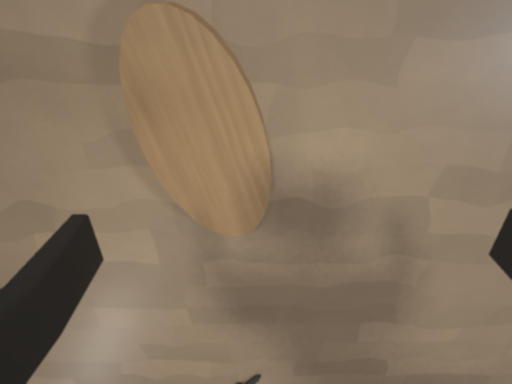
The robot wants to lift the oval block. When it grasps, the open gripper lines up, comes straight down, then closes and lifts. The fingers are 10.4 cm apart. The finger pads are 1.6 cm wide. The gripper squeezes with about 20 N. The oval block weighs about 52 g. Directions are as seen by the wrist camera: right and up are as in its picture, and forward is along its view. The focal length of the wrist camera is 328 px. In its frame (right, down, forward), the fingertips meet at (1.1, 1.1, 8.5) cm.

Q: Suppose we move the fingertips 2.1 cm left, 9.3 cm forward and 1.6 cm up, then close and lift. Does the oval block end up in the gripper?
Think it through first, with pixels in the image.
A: Open fingertips: (139, 185) and (332, 182)
Their height above the table: 1.0 cm
Way in: clear.
The fingers overlap it by 0.5 cm from their tips.
Width at the pads: 5.8 cm
Once gripped, the pads press on it about 10° from head-on.
Weight: about 52 g
Center of mass: (204, 136), 2.7 cm horizontally from the middle of where it's gripped
The pads can hold that.
Answer: Yes

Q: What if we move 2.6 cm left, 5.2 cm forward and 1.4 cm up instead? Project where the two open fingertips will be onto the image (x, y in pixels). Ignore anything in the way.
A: (95, 188) and (345, 184)

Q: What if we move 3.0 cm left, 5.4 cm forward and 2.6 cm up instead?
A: (88, 158) and (333, 154)

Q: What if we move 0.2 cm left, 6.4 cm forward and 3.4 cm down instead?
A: (159, 293) and (389, 290)

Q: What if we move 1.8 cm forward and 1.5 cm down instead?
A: (125, 279) and (455, 274)

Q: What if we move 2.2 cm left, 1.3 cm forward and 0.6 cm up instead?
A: (43, 211) and (392, 205)
